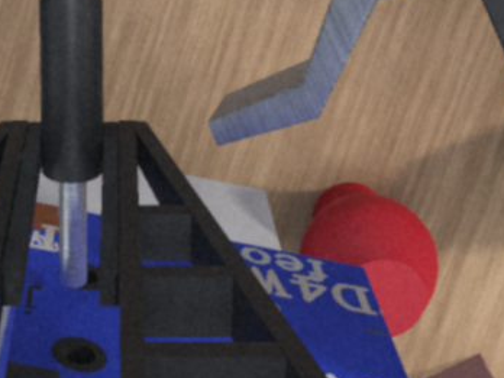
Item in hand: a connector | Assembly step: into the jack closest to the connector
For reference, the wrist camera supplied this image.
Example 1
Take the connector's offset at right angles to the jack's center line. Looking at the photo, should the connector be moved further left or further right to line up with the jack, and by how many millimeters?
Further right, 1 mm

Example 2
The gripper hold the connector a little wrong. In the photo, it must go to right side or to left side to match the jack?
Right side

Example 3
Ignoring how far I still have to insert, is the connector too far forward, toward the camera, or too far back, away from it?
It's too far forward.

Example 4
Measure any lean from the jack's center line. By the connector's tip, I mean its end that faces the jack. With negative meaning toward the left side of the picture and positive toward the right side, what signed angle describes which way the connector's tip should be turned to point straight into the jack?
-12°

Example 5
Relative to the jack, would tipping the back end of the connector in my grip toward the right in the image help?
Yes
